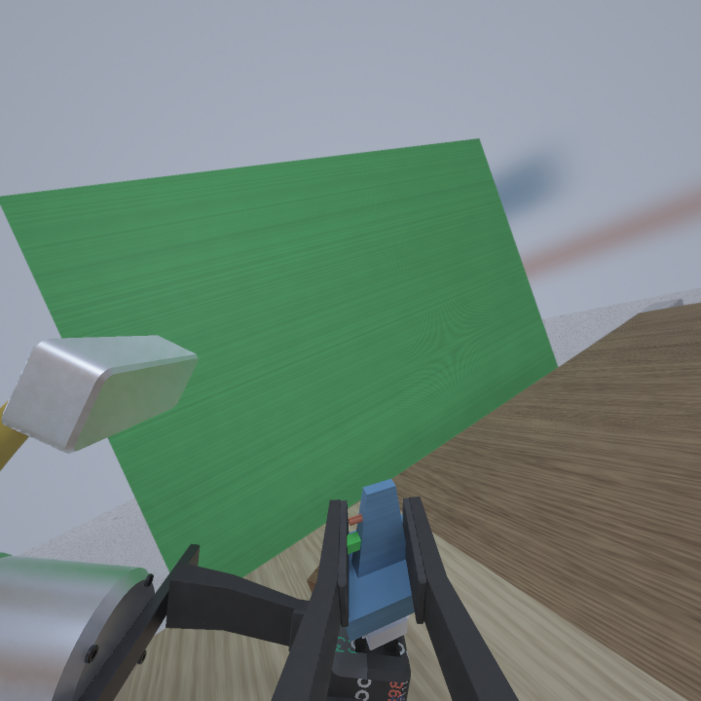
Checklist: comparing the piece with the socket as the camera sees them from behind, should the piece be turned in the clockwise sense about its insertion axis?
Yes

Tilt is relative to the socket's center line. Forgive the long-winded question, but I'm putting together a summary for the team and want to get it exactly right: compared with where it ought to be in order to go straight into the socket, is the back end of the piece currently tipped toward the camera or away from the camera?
Toward

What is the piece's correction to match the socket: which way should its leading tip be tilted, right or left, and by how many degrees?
Left, 6.1 degrees

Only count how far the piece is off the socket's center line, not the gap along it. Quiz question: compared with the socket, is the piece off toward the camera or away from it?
Toward it

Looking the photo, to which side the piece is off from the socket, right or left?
Right
